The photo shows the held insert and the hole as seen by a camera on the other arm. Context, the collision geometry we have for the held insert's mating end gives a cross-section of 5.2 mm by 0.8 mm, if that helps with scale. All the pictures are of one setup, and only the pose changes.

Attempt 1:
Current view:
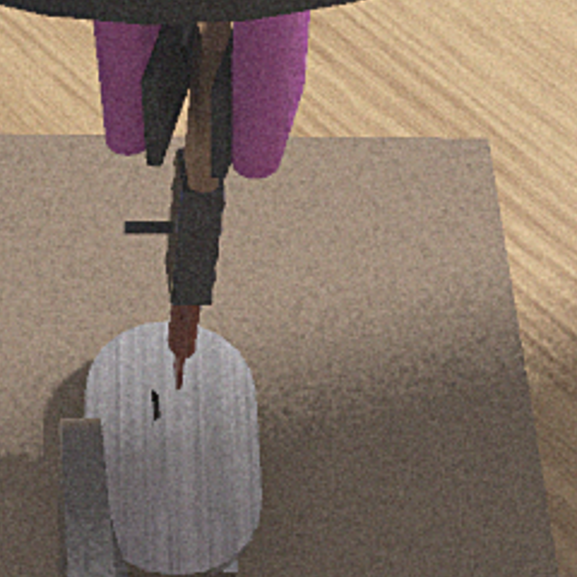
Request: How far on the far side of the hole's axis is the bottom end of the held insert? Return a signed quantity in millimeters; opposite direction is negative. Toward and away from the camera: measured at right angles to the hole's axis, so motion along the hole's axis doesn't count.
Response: -1.8
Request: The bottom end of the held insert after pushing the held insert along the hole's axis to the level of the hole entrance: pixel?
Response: (172, 418)
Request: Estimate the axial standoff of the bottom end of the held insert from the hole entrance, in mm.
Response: 11.0 mm

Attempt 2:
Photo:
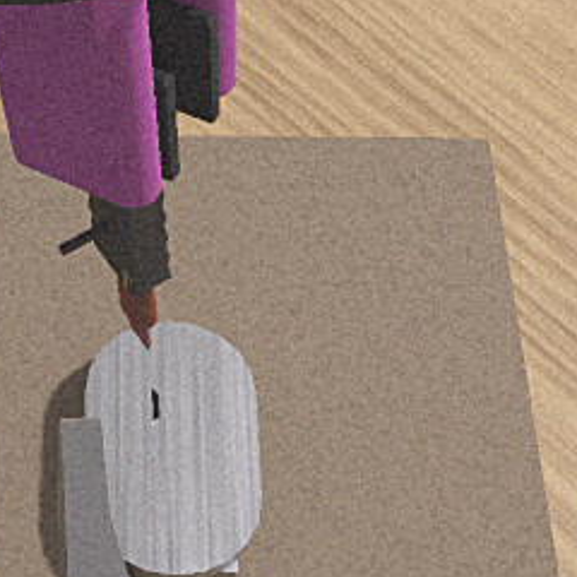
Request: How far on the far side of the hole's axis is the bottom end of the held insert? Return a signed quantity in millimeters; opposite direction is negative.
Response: -3.2
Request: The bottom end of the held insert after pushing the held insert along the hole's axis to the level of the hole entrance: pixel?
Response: (133, 421)
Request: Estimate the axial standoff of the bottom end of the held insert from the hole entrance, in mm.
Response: 22.8 mm

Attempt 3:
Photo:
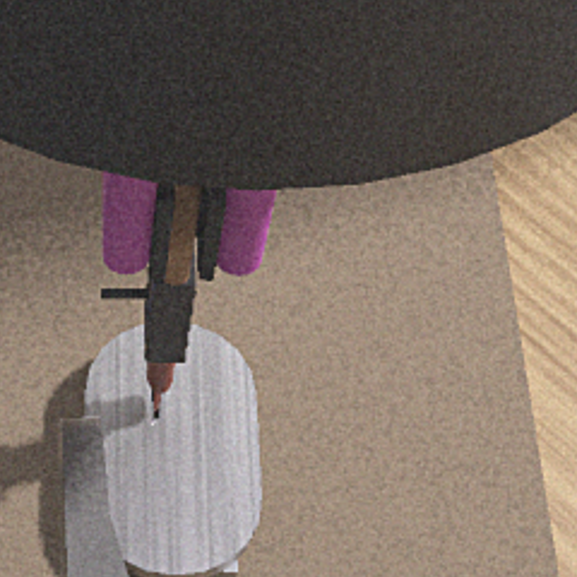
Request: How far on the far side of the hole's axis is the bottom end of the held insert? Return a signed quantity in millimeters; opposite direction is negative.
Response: 0.0
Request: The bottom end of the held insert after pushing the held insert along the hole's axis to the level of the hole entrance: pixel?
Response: (155, 405)
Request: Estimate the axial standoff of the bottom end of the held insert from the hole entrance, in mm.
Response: 2.1 mm

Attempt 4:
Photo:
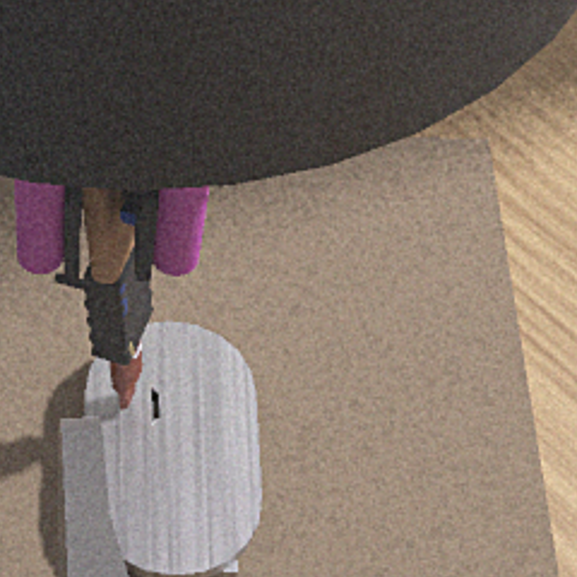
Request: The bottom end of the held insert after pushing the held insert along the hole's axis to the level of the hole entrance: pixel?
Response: (128, 405)
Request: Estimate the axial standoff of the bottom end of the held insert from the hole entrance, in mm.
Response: 1.9 mm

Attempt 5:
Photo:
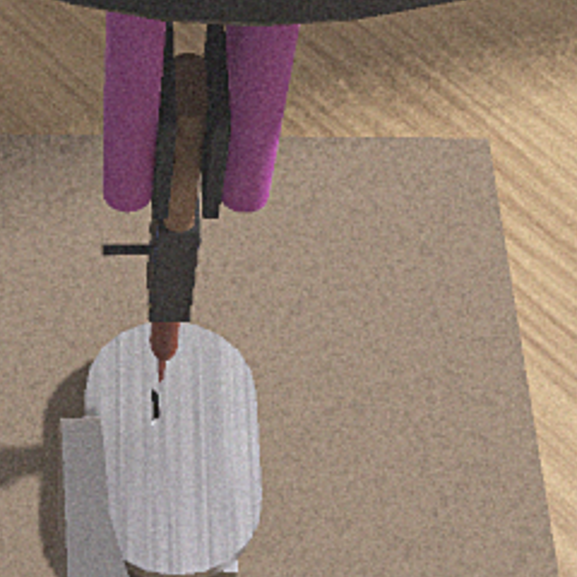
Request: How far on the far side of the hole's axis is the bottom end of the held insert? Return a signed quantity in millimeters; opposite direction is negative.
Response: 0.1
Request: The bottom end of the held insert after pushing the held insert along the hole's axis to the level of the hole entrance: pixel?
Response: (156, 405)
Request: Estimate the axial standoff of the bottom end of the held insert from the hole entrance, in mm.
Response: 9.9 mm

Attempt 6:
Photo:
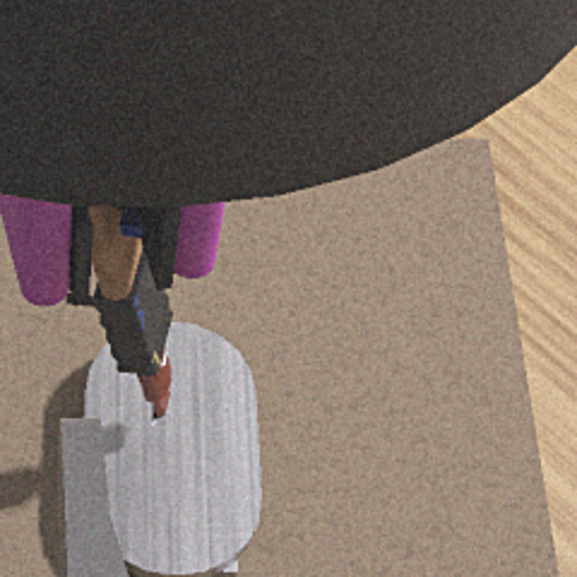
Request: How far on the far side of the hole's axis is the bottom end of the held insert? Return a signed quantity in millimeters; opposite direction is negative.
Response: -3.5
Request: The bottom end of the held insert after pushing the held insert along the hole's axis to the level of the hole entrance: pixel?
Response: (162, 426)
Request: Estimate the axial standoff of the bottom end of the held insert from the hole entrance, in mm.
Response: 6.4 mm

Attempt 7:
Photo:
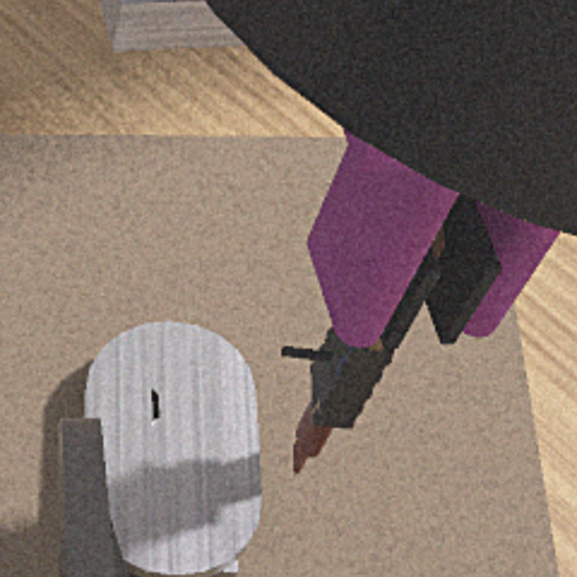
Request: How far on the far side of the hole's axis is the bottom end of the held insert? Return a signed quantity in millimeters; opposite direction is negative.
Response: -4.6
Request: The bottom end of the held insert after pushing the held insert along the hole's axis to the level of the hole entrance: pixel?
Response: (295, 463)
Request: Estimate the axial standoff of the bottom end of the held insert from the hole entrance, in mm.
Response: 0.3 mm

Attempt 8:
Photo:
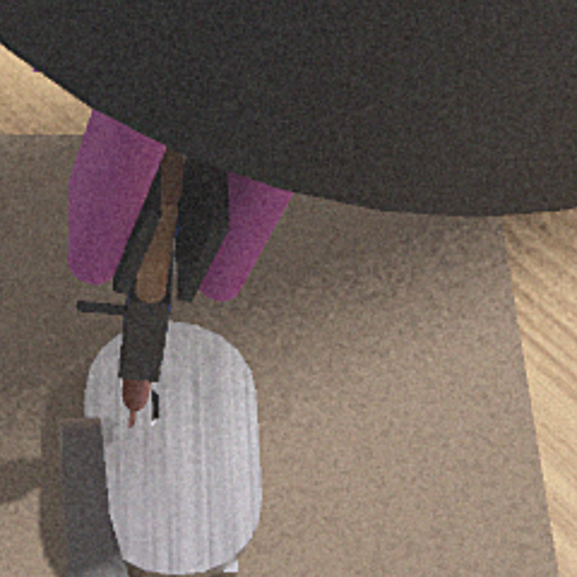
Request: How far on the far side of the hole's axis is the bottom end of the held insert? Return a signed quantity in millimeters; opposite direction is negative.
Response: -4.0
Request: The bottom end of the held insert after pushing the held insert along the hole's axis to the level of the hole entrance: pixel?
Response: (131, 426)
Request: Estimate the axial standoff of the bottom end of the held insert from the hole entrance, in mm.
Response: 3.2 mm
